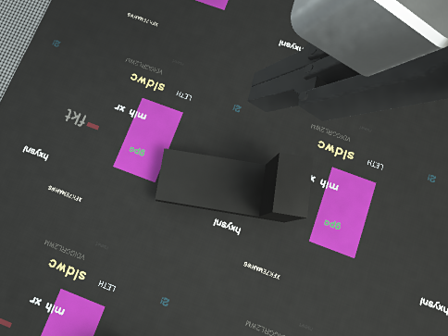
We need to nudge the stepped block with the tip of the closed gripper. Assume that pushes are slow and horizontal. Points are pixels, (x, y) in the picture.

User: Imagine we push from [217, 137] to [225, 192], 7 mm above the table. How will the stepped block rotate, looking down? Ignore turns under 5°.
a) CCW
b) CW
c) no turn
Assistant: a

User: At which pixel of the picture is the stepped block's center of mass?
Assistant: [247, 186]

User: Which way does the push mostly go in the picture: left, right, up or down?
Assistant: down
